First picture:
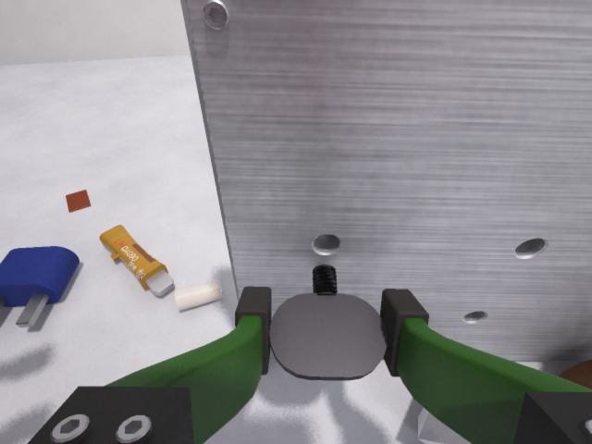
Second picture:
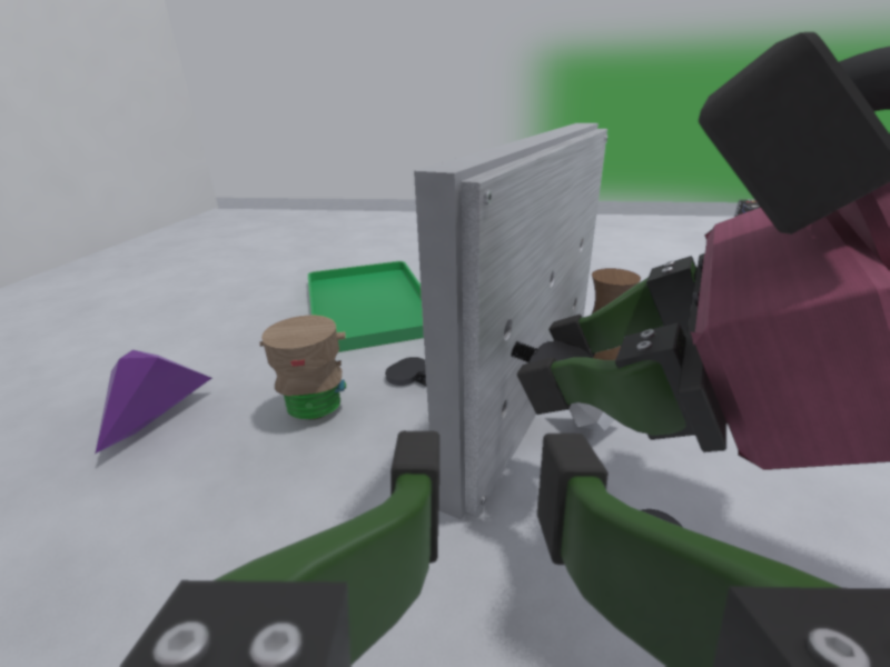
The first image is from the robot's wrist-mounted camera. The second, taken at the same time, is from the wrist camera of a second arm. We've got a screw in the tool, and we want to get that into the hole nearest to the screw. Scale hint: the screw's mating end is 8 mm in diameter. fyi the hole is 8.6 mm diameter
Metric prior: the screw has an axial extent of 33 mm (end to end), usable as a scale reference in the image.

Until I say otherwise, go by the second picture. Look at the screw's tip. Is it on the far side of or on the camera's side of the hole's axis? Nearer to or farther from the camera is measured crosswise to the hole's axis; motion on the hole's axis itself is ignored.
far side
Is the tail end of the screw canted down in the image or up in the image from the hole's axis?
down
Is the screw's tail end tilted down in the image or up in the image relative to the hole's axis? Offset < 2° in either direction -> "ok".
down
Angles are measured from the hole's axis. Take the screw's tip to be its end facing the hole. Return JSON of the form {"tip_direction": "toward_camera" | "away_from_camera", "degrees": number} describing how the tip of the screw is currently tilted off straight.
{"tip_direction": "toward_camera", "degrees": 4.2}
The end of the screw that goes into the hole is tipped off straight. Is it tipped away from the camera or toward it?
toward
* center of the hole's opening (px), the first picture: (326, 245)
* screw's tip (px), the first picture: (324, 270)
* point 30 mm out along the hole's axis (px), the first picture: (335, 333)
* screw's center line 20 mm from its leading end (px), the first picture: (327, 330)
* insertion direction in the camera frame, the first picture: [0.00, -0.68, 0.73]
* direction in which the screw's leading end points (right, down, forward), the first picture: [0.01, -0.79, 0.62]
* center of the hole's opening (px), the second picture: (508, 329)
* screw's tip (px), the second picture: (514, 348)
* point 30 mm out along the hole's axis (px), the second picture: (577, 343)
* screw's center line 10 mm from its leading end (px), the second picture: (535, 356)
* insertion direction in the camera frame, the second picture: [-0.88, -0.20, 0.43]
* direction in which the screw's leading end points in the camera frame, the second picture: [-0.87, -0.34, 0.36]
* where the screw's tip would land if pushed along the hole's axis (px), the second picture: (507, 347)
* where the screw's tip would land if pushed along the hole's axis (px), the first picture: (323, 262)
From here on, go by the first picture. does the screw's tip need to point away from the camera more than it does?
yes
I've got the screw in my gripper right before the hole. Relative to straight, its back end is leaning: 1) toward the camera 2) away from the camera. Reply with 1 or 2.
2
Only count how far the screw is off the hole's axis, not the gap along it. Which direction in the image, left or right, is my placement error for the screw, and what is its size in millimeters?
Left, 1.6 mm
